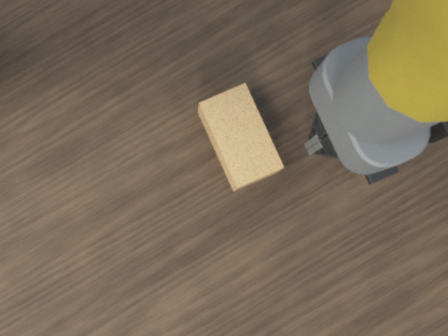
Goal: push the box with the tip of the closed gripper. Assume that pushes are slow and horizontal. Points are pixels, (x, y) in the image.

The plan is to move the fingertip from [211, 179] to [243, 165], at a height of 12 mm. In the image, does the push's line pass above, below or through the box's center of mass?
Below it

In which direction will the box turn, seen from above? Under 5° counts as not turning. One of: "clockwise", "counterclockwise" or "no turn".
counterclockwise
